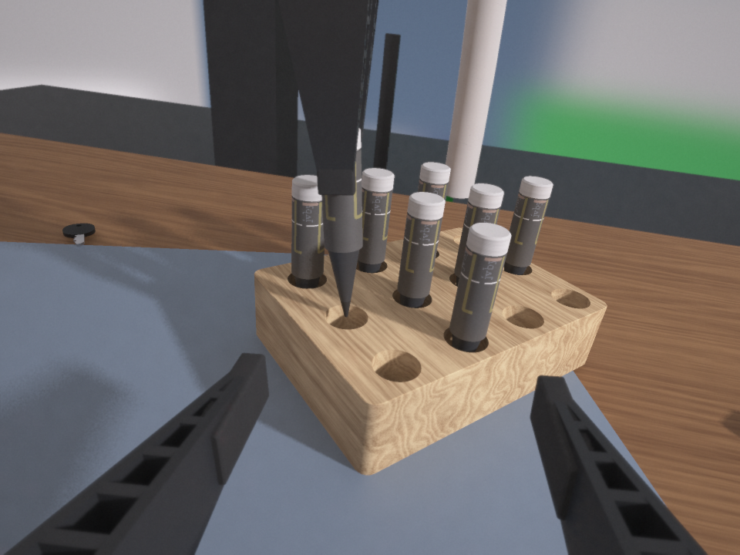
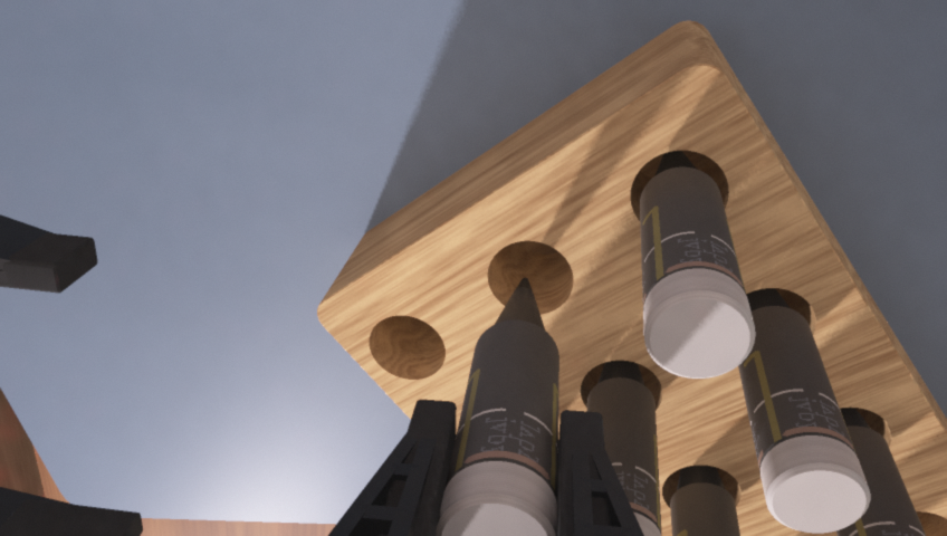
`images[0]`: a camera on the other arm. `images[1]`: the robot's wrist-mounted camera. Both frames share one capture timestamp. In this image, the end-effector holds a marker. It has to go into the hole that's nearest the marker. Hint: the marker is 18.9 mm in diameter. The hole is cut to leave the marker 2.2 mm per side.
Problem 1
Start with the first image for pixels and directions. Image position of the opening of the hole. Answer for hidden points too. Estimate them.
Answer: (346, 316)

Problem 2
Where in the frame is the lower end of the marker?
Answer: (346, 316)

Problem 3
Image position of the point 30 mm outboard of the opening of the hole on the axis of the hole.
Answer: (350, 267)

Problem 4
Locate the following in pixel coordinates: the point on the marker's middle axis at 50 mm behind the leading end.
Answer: (342, 226)

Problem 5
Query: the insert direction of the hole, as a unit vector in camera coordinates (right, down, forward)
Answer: [-0.09, 0.87, 0.48]

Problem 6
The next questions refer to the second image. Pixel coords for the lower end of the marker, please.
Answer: (525, 280)

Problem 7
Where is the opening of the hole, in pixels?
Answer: (530, 278)

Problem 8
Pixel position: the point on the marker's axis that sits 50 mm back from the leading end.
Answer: (513, 382)

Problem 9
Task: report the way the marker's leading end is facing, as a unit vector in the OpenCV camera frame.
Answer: [0.11, -0.41, 0.90]

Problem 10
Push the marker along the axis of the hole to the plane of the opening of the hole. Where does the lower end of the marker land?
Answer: (525, 278)

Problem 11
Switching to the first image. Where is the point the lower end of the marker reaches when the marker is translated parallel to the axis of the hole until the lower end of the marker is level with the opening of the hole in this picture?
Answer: (346, 317)

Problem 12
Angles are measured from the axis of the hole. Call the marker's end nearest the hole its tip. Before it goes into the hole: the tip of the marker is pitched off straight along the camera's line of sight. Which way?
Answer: Toward the lens

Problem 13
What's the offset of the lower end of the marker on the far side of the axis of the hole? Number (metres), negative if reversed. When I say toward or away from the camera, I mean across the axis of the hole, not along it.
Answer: -0.0012

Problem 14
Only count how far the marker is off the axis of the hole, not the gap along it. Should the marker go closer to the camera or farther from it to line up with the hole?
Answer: Farther

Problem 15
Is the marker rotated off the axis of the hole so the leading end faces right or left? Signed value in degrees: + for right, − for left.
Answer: 6

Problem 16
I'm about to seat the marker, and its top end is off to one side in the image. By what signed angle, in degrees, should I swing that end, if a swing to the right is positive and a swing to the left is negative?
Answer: 6°

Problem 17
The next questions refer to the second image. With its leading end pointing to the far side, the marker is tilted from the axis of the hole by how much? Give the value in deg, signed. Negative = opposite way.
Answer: 6

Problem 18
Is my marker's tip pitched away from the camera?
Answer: Yes.
